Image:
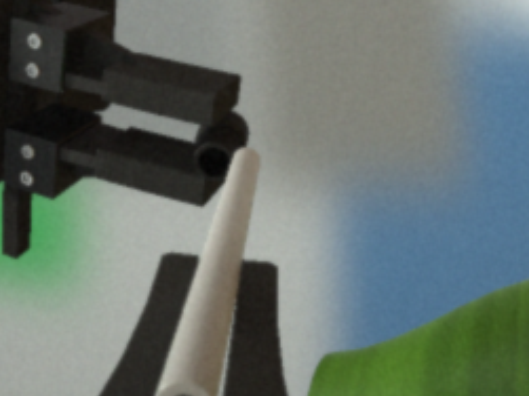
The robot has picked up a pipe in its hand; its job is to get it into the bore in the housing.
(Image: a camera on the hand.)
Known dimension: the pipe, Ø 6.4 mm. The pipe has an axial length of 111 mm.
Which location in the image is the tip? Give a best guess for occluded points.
(246, 160)
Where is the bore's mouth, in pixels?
(214, 162)
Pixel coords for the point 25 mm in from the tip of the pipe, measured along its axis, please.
(239, 189)
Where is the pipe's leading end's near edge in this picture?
(250, 148)
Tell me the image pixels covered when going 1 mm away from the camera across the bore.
3.7
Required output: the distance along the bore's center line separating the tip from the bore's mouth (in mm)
8.3
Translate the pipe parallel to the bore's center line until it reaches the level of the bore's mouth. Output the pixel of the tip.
(249, 148)
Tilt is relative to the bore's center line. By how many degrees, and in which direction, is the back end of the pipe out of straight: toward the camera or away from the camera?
7.3°, toward the camera
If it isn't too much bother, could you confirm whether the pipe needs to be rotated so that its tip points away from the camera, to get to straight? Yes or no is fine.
No
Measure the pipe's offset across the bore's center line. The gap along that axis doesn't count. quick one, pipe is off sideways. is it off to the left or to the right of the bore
to the right
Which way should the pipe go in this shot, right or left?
It should go left.
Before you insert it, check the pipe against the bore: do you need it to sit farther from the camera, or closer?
Farther
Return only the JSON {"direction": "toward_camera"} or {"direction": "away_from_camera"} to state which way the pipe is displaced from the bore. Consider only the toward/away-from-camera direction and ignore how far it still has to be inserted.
{"direction": "toward_camera"}
